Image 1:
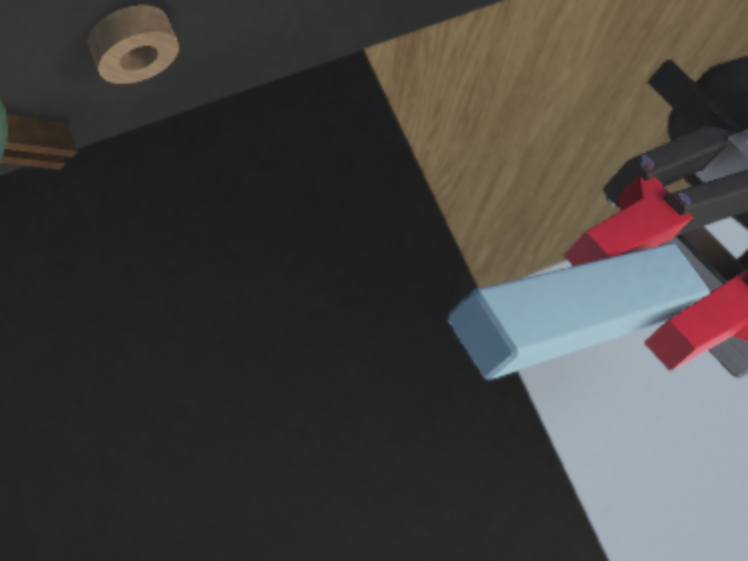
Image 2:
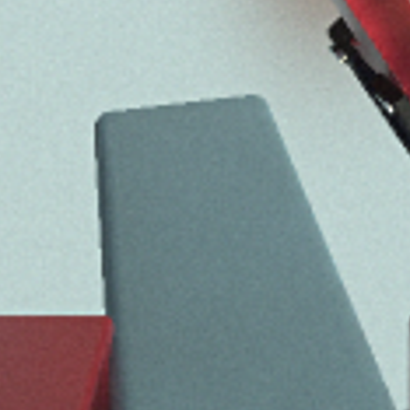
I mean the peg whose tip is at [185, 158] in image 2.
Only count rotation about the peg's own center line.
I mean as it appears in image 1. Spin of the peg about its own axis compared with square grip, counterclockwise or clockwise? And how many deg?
Clockwise, 5°
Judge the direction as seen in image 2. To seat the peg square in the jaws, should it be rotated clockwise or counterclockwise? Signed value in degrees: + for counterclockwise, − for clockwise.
-5
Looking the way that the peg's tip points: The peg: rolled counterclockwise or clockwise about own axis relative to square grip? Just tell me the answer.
Counterclockwise
